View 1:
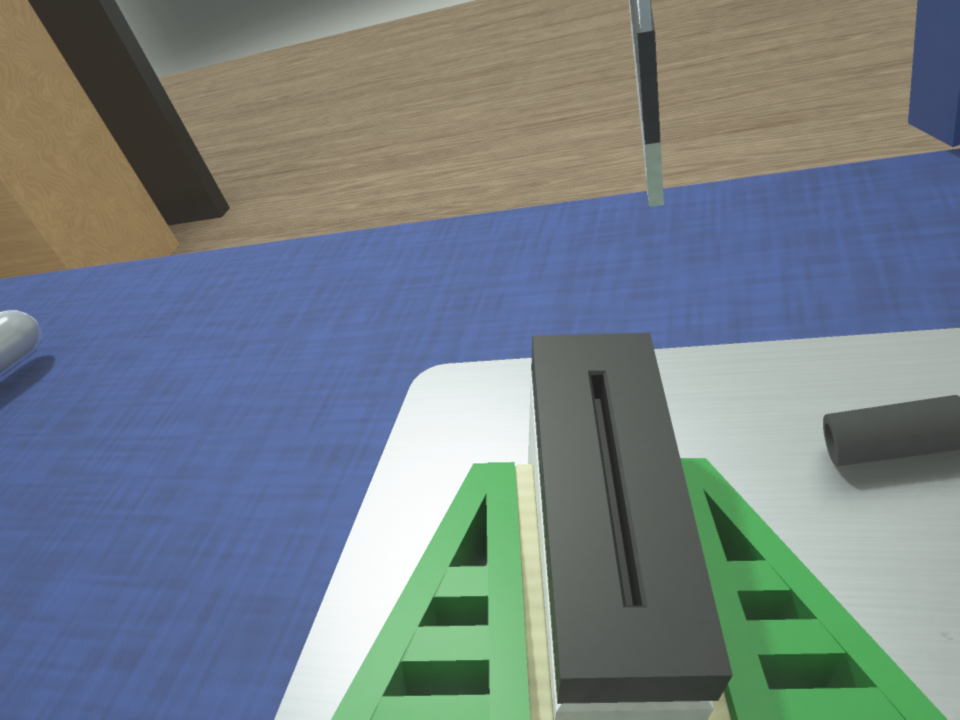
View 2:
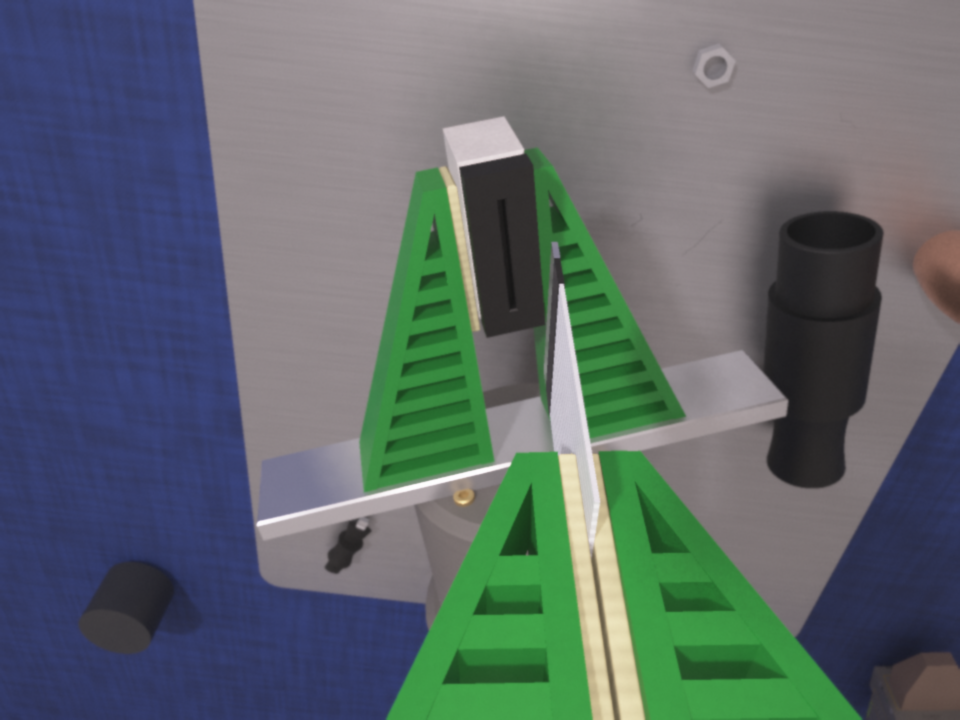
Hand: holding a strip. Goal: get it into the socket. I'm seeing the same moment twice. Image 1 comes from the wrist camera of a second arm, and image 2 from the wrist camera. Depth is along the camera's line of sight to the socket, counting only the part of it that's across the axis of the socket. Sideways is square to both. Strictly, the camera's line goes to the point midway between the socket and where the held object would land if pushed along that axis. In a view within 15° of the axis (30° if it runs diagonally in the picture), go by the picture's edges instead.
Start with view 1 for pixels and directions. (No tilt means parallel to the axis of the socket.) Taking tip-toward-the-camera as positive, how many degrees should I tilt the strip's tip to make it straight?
3 degrees
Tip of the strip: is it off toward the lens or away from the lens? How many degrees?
Away from the lens, 3°
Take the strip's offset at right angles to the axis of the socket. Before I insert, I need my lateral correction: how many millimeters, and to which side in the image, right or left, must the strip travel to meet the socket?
2.1 mm, right
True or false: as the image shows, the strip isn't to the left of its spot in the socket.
False
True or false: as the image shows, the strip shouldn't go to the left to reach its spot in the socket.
True
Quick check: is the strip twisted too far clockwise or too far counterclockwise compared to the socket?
clockwise
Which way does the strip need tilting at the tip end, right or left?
Left
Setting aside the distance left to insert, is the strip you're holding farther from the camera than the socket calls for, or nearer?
Farther
